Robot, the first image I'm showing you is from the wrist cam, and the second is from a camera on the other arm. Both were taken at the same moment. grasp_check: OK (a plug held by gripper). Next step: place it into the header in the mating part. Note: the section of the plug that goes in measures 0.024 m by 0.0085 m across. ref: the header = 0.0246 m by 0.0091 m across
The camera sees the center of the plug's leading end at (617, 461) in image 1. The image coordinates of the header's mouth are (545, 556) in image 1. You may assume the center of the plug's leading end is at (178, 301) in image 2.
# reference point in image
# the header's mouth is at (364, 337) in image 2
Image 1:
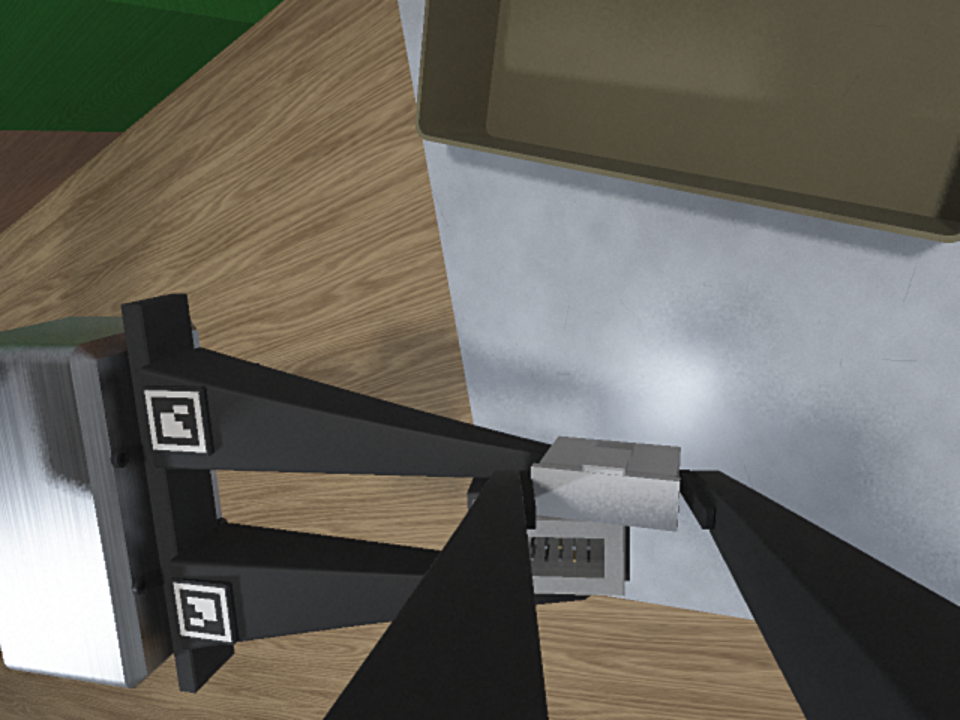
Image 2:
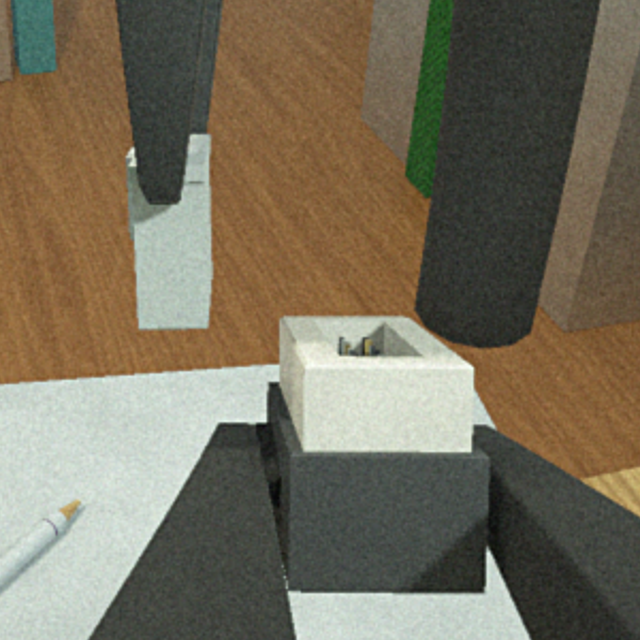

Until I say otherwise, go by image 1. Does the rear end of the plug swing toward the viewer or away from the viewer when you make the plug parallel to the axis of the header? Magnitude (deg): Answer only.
Away, 2 deg
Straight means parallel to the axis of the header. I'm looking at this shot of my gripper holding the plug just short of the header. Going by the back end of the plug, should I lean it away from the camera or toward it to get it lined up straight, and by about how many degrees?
Away from the camera, 2°
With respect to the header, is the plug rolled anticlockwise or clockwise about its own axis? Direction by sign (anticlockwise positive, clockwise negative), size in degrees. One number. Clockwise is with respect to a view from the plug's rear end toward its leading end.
-2
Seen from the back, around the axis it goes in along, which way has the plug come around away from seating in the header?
Clockwise
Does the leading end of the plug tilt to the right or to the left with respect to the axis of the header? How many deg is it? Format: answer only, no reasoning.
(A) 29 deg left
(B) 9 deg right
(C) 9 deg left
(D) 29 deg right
B
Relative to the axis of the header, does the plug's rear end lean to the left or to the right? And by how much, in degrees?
Left, 9 deg
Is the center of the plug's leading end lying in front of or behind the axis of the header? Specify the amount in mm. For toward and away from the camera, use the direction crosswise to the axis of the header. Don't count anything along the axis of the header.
In front, 23.2 mm
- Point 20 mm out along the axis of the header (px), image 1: (538, 608)
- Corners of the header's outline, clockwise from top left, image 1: (487, 535), (604, 538), (604, 578), (488, 574)
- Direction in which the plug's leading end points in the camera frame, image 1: [0.30, -0.19, 0.93]
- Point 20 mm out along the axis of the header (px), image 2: (367, 168)
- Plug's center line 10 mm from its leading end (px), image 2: (175, 228)
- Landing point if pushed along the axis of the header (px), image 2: (178, 317)
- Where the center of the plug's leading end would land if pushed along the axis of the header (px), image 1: (617, 457)
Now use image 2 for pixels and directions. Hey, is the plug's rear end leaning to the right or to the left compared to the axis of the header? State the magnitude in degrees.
Left, 1 deg
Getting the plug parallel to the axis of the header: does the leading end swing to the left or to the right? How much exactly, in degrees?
Left, 1 deg
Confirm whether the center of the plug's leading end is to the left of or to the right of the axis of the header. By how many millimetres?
Left, 23.3 mm
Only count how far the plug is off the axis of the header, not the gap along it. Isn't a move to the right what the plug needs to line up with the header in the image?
Yes
